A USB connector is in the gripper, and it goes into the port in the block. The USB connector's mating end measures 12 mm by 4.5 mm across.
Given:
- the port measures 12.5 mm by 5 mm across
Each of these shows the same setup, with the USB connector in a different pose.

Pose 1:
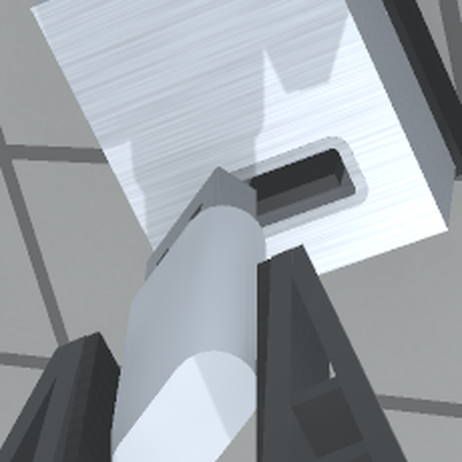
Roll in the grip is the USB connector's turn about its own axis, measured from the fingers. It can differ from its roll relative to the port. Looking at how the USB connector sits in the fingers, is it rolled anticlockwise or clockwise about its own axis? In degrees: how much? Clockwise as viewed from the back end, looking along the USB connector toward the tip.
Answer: anticlockwise, 30 deg
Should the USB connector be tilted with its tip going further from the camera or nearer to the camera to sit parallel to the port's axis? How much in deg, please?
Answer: nearer, 6 deg
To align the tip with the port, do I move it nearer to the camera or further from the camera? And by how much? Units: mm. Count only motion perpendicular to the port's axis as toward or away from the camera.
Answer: nearer, 6 mm
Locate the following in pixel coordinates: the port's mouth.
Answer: (285, 192)
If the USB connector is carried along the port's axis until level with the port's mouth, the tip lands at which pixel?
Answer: (203, 221)
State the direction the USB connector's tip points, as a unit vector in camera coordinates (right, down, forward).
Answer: [0.02, -0.38, 0.93]

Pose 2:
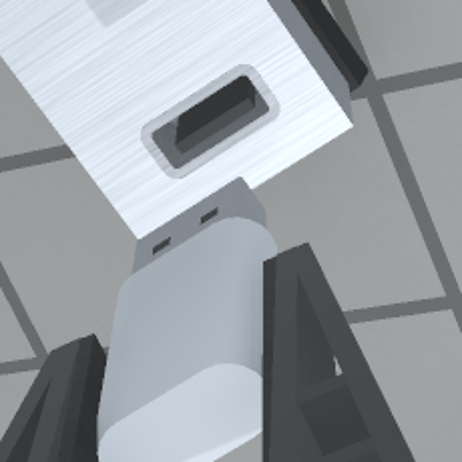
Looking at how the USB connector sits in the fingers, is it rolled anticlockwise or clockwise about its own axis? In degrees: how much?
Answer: anticlockwise, 9 deg
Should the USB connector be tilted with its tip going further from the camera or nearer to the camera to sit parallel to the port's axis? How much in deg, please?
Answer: 0 deg
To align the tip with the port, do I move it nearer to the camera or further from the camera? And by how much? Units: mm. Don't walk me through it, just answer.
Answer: 0 mm
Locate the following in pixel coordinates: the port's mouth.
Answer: (210, 122)
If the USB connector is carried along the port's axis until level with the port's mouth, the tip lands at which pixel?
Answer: (210, 122)
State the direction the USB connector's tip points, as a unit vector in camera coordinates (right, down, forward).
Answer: [0.02, -0.38, 0.93]
